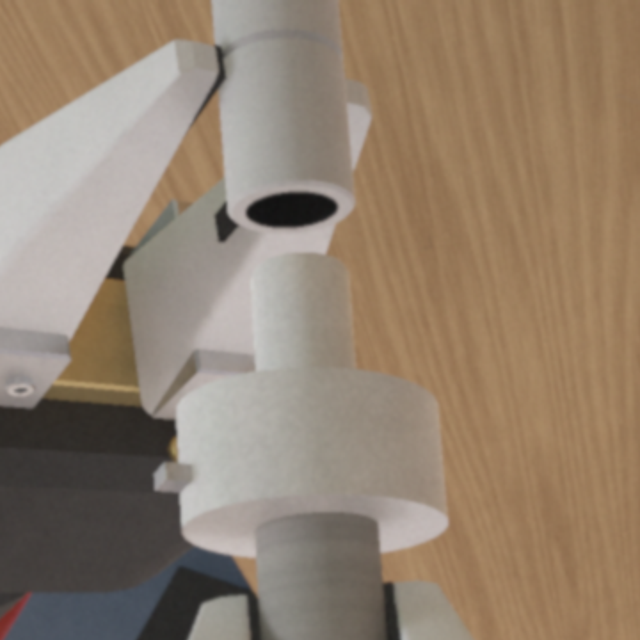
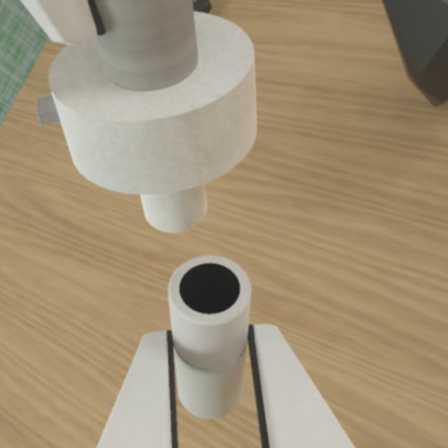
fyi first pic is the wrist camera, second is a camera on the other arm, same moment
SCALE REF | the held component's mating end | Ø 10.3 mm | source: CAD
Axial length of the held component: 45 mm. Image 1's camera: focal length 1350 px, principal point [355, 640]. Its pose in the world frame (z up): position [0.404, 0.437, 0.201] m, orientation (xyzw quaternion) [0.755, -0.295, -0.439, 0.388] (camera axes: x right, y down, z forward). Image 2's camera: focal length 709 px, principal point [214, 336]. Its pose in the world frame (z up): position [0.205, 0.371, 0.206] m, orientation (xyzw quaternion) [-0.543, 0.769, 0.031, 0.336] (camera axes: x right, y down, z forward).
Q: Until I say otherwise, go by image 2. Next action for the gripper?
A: Swing the held component's tail end 4.2° to the right and 5.1° toward the viewer, pivoting on its tip. Move the held component 5 mm to the right and 8 mm toward the viewer. Then slide it straight in.
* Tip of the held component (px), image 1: [299, 274]
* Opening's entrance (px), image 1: [291, 210]
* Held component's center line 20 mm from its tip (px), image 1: [312, 457]
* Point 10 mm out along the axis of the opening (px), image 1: [298, 297]
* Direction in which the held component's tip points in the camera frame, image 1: [-0.07, -0.98, 0.19]
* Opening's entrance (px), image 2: [209, 288]
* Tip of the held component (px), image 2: [176, 210]
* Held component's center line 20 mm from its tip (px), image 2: [159, 109]
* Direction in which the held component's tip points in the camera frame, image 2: [0.08, 0.56, 0.82]
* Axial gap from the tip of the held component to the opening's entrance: 11 mm
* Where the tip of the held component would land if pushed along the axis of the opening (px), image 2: [179, 250]
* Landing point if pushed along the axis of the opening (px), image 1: [291, 173]
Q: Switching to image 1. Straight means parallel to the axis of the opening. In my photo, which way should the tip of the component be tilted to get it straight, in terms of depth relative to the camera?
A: Toward the camera
